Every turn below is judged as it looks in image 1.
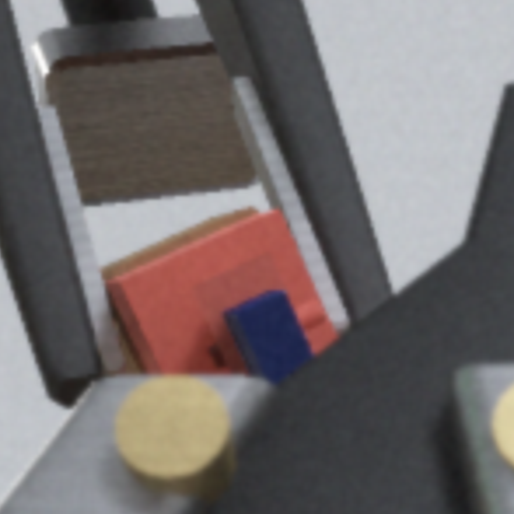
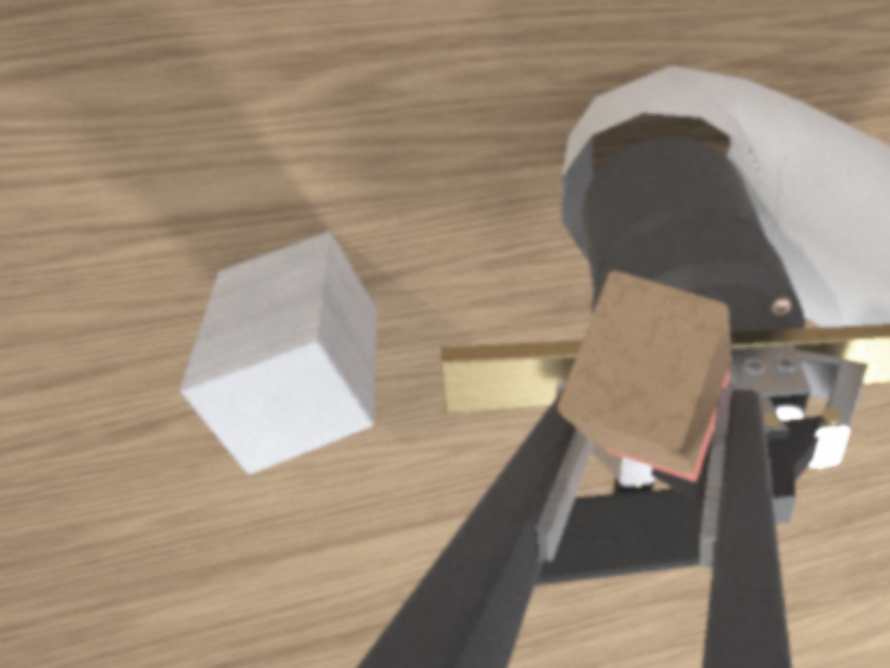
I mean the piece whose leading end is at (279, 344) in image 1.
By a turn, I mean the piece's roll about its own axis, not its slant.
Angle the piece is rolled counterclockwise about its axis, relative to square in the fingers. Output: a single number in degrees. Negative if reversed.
+15
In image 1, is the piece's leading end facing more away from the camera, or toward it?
Toward
